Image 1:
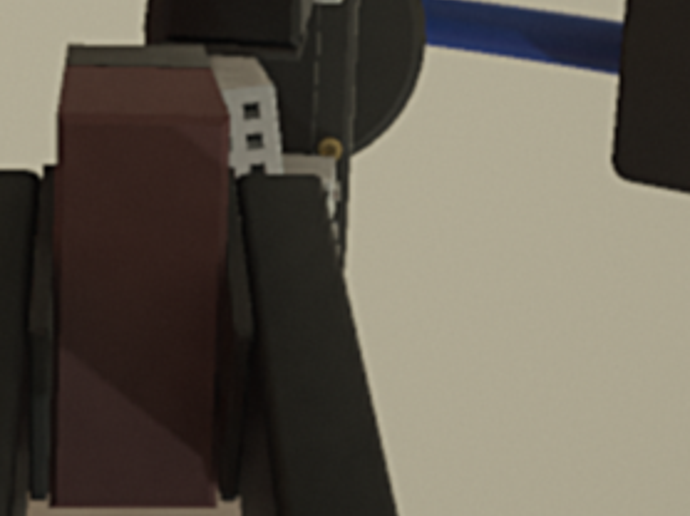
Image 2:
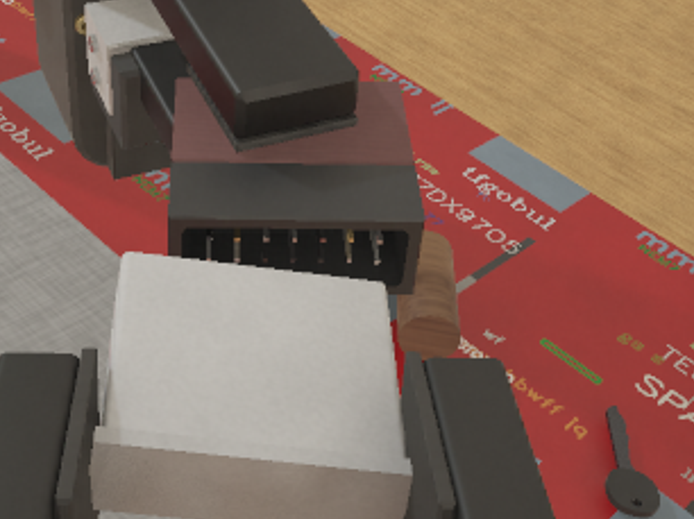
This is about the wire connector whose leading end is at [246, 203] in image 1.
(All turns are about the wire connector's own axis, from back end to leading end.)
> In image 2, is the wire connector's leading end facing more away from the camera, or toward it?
away
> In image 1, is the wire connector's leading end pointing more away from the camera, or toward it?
toward
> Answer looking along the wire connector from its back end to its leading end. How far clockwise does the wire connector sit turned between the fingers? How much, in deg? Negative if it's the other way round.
8
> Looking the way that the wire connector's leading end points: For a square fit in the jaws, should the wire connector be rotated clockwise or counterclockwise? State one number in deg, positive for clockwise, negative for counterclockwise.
-8
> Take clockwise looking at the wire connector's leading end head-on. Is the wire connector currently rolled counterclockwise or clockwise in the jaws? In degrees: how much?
counterclockwise, 8 deg
